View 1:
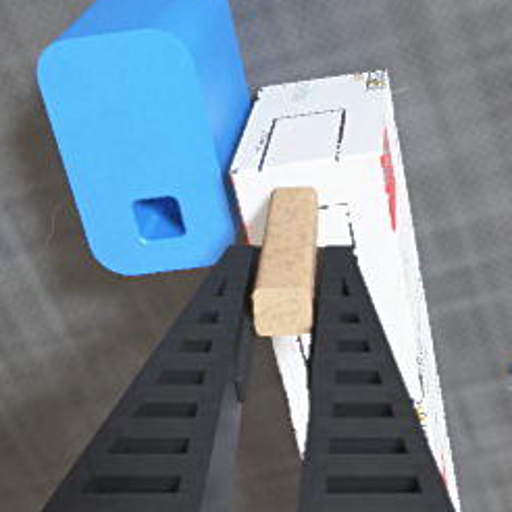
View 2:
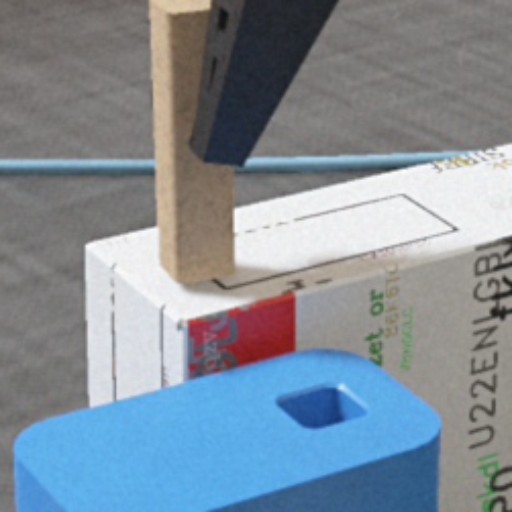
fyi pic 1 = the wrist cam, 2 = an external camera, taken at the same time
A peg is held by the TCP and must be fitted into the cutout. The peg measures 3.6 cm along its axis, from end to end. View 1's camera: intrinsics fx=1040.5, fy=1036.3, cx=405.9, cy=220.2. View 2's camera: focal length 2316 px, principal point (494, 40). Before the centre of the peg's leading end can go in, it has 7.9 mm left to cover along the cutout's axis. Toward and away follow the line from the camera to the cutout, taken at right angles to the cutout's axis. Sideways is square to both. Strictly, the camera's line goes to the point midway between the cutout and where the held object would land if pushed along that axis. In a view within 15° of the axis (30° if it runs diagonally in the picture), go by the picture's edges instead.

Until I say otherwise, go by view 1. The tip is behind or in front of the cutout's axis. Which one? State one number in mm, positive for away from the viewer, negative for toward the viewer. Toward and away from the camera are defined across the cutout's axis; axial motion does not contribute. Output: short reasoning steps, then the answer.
View 1: tip at (295, 207), cutout at (158, 219)
View 2: tip at (197, 267), cutout at (322, 405)
Let g be the gap along the axis, d the offset away from view 1's camera, and s the offset to the right in view 1
s ≈ 23.1 mm
In view 1 it looks -12.3 mm out along the axis: 0.5 g + 0.86 d - 0.1 s = -12.3
In view 2 it looks 17.8 mm out along the axis: 0.88 g + 0.01 d + 0.48 s = 17.8
Solving: g = 7.8 mm, d = -16.2 mm
Answer: -16.2
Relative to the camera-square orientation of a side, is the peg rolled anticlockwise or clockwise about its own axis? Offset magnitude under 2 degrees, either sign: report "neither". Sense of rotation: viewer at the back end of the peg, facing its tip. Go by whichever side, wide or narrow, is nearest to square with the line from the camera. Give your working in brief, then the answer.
Across its tip, its midline runs from (271, 207) to (318, 206)
Square to the camera, that would run from (271, 204) to (318, 209)
So it's rolled about 9° anticlockwise
Answer: anticlockwise
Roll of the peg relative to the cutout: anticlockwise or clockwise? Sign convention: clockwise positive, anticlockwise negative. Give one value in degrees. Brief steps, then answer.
Across its tip, its midline runs from (271, 207) to (318, 206)
Matched to the cutout, that would run from (272, 210) to (318, 203)
So it's rolled about 8° clockwise
Answer: 8
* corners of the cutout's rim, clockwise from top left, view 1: (129, 202), (175, 196), (186, 237), (141, 242)
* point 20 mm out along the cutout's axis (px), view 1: (133, 271)
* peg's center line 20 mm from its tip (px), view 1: (288, 259)
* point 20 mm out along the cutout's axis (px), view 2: (324, 258)
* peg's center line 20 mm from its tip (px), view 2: (193, 124)
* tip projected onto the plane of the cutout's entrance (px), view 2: (197, 321)
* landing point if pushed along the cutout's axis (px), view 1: (299, 188)
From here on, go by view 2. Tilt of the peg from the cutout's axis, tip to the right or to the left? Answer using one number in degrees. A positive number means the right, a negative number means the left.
1
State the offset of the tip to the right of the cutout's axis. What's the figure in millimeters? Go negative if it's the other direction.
-15.9
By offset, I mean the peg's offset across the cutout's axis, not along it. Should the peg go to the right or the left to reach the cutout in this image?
The right
